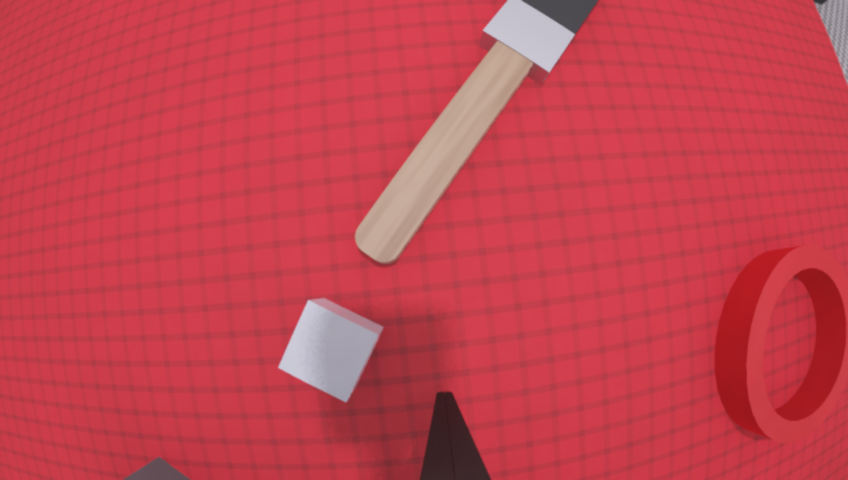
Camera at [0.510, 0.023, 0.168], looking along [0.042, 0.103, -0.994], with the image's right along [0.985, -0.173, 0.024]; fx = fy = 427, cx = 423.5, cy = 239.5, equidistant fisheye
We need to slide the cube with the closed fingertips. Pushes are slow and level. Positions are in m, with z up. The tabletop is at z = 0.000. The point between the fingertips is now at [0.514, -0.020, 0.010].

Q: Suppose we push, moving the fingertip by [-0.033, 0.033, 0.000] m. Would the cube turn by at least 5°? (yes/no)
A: yes

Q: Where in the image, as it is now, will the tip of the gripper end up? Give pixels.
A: [341, 326]

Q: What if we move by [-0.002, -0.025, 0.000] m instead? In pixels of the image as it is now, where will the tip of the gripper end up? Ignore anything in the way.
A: [450, 455]

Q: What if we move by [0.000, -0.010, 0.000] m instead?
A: [448, 419]
